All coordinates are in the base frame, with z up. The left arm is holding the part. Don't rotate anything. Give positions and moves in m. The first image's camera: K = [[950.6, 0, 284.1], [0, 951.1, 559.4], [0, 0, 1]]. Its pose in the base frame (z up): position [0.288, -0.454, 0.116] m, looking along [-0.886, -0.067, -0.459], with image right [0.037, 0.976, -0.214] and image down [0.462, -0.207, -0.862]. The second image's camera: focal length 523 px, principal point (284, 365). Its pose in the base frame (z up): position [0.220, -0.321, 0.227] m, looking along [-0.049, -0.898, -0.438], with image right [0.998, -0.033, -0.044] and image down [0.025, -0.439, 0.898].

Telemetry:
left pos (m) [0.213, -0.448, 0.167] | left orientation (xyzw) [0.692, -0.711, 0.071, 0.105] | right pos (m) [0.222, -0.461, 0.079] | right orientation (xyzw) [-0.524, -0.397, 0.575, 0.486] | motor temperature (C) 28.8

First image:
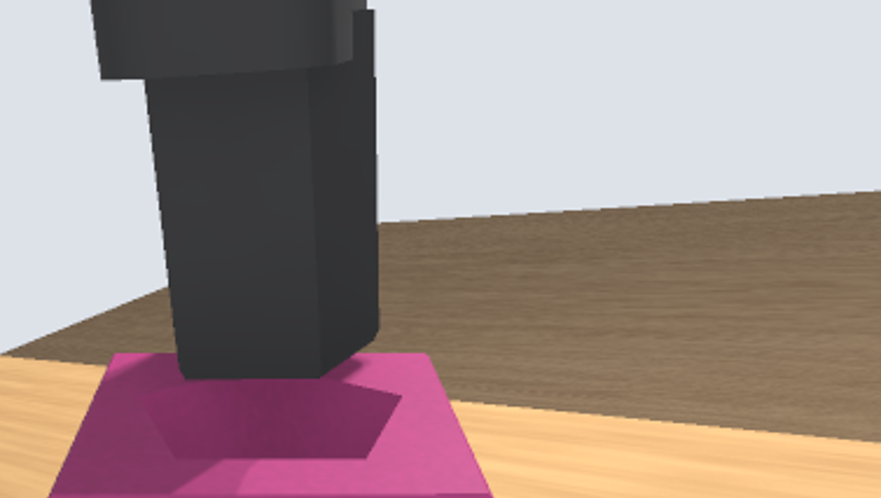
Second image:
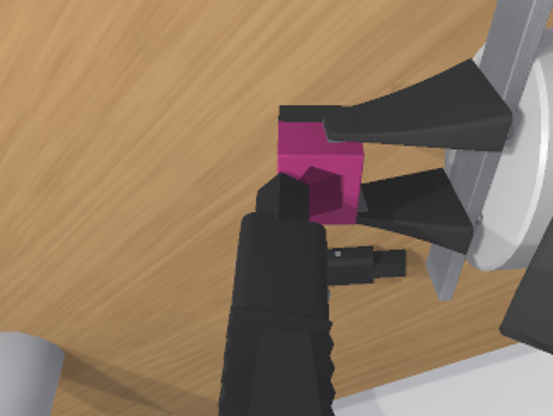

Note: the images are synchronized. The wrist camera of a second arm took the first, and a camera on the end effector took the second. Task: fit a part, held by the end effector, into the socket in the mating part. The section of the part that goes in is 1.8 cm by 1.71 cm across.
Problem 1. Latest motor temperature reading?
28.8 C
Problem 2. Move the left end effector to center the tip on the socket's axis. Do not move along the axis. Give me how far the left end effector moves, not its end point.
[0.012, 0.000, 0.000]
